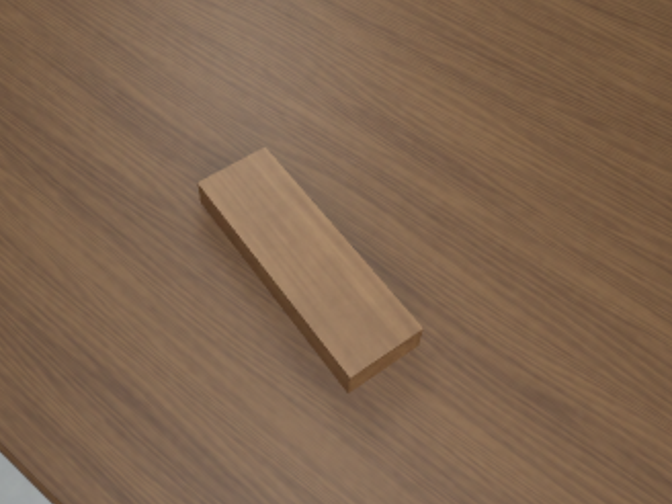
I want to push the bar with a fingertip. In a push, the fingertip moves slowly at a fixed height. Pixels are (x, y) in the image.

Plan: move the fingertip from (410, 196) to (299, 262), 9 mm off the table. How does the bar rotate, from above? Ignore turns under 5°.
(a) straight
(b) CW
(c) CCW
a
